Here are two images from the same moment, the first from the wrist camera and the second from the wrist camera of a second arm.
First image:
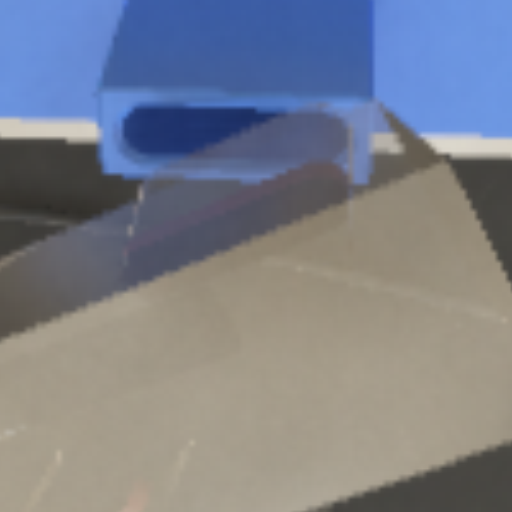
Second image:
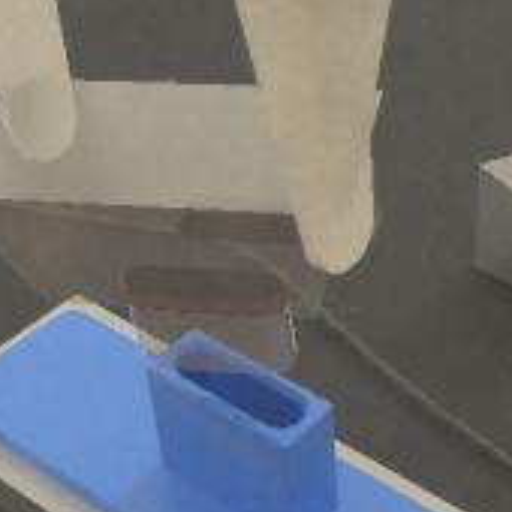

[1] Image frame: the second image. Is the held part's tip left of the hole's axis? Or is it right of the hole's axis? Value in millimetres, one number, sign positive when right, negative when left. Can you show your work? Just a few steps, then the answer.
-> Tip at [220, 357], hole at [236, 383]
Gap along the axis ≈ 5.8 mm
Pushed straight in, it lands at [223, 384]
Its miss has a component of 13.2 px left
Scale that way ≈ 6.14 px/mm
Offset = 13.2 / 6.14 = 2.1 mm
Answer: -2.1
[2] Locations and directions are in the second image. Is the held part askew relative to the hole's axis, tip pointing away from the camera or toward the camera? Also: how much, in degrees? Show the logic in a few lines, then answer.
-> If it were straight, the held part would be seen about 48° from end-on
It's seen about 45° from end-on
Its back end leans 48 - 45 = 3° toward the camera, so its tip points away from the camera
Answer: Away, 3°
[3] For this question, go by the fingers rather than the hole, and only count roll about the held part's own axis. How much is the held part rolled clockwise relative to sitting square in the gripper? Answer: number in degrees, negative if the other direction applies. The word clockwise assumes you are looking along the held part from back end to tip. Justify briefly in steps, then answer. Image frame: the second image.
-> Across its tip, its midline runs from [149, 352] to [292, 363]
Square in the fingers, that would run from [167, 329] to [276, 388]
So it's rolled about 28° counterclockwise
Answer: -28
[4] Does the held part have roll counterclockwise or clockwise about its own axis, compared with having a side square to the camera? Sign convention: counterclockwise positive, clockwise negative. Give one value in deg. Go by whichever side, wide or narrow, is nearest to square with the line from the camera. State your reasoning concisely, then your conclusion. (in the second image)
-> Across its tip, its midline runs from [149, 352] to [292, 363]
Square to the camera, that would run from [146, 375] to [293, 340]
So it's rolled about 24° clockwise
Answer: -24
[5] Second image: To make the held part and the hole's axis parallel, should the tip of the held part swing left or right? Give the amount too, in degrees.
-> Left, 4°
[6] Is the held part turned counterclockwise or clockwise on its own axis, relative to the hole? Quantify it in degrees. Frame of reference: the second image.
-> Counterclockwise, 28°
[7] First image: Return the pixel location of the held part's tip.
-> [244, 158]
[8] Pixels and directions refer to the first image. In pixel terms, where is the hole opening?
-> [233, 138]
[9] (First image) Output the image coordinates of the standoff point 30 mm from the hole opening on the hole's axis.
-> [207, 311]
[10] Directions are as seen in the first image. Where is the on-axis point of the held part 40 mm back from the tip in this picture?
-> [212, 389]
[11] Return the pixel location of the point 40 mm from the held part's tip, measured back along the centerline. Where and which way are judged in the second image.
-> [173, 159]
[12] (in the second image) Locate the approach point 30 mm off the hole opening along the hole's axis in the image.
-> [219, 237]
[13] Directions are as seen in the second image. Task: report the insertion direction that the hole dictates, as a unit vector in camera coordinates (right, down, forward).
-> [0.02, 0.75, 0.66]
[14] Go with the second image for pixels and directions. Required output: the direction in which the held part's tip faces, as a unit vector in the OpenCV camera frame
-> [0.08, 0.71, 0.70]
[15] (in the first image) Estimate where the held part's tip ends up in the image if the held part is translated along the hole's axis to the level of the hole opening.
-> [248, 129]
